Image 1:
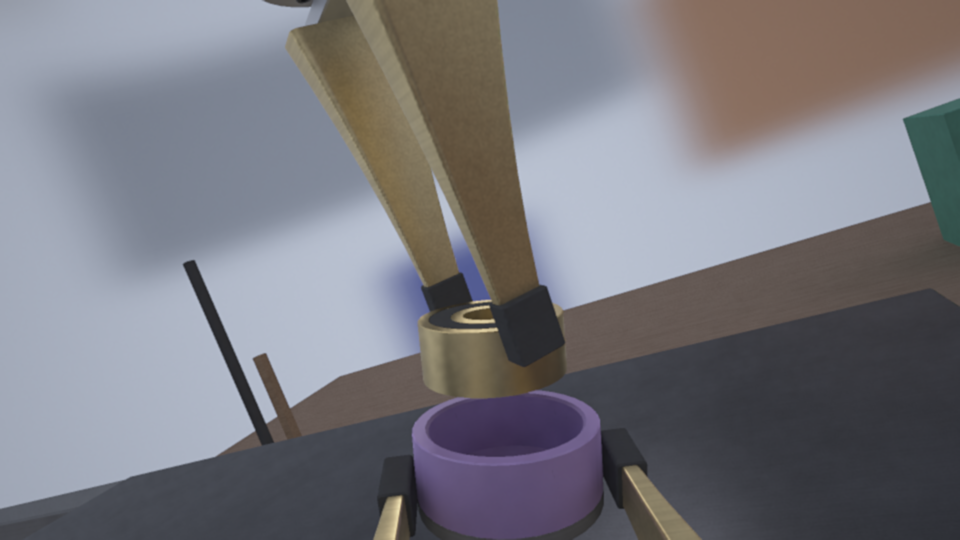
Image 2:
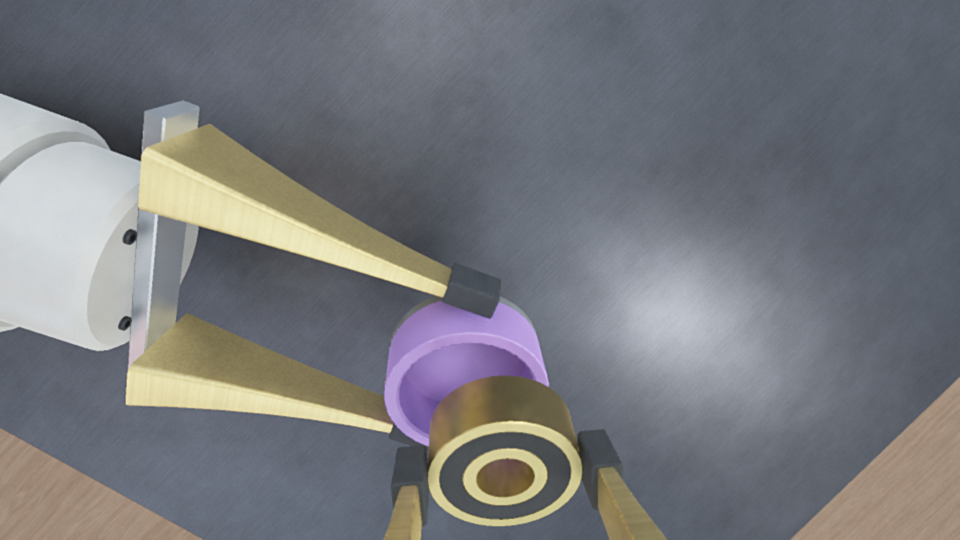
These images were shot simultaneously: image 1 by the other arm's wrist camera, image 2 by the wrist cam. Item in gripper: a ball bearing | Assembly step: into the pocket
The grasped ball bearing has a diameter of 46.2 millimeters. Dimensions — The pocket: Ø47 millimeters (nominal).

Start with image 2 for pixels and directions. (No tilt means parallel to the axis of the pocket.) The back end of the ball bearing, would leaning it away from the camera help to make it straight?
Yes
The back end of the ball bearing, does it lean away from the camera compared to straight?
No
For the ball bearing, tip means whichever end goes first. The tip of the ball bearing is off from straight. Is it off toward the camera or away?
away
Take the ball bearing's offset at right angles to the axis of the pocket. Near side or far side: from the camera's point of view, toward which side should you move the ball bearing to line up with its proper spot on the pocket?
Near side
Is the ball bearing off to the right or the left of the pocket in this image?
The right
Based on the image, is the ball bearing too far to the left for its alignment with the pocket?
No
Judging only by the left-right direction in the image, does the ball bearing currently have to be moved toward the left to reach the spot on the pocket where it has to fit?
Yes
